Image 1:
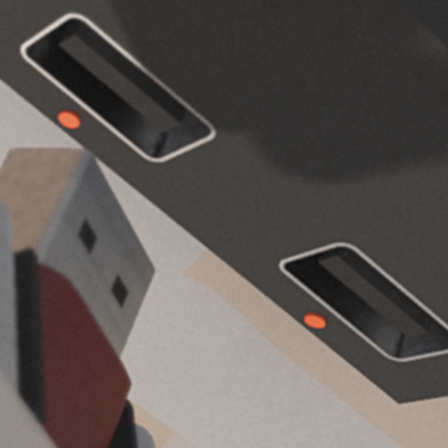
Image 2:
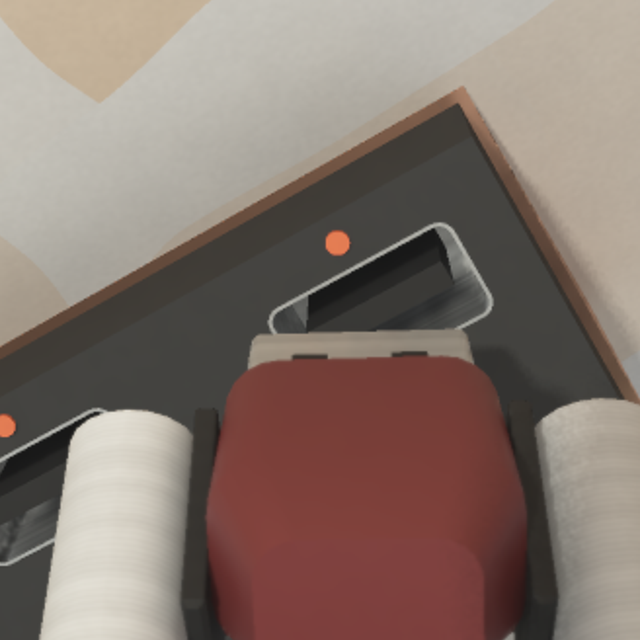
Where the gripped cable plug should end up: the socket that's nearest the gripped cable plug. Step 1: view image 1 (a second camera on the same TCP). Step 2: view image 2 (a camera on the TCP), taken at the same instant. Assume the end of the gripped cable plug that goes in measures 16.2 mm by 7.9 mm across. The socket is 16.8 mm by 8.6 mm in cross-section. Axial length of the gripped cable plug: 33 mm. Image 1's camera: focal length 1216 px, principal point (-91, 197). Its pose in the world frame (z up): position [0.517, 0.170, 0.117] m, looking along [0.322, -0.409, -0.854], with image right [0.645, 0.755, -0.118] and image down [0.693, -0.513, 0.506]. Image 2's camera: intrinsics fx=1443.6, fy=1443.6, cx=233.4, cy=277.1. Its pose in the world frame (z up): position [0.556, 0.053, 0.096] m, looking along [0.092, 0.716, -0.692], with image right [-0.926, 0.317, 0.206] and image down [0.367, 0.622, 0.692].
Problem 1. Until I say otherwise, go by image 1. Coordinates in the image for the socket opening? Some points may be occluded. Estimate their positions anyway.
(117, 91)

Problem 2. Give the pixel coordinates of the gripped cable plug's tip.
(84, 210)

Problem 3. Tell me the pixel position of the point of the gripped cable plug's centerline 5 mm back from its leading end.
(63, 256)

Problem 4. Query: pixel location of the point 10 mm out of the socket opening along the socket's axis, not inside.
(76, 175)

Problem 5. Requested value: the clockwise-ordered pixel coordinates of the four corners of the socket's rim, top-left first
(19, 50), (75, 12), (217, 132), (154, 161)

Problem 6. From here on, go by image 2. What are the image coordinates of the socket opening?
(379, 312)

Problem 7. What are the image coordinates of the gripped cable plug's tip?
(360, 379)

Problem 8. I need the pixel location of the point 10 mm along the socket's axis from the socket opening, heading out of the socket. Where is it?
(383, 355)

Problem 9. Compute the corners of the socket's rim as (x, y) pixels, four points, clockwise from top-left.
(267, 317), (444, 221), (494, 307), (318, 399)

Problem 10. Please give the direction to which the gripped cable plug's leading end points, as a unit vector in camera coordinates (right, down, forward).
[0.07, -0.32, 0.95]

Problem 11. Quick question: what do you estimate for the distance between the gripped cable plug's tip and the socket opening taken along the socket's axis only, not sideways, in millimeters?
12 mm

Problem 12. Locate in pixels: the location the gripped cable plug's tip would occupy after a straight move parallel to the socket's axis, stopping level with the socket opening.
(358, 324)

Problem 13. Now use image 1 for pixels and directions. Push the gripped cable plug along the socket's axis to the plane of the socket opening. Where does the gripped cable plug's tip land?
(133, 105)

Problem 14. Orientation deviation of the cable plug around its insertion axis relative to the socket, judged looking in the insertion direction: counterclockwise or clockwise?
clockwise

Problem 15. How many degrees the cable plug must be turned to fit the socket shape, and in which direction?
27.9° counterclockwise

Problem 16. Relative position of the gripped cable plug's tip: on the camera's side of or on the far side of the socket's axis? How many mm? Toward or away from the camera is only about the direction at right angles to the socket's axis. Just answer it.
far side, 1 mm

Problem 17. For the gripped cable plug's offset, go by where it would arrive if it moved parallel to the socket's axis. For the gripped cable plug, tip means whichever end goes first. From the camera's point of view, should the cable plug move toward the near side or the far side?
Toward the near side.
